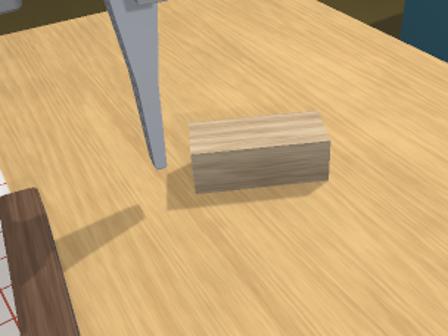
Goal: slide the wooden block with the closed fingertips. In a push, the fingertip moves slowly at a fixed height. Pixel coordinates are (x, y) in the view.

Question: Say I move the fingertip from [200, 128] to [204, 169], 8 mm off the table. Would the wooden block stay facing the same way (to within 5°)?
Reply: No.
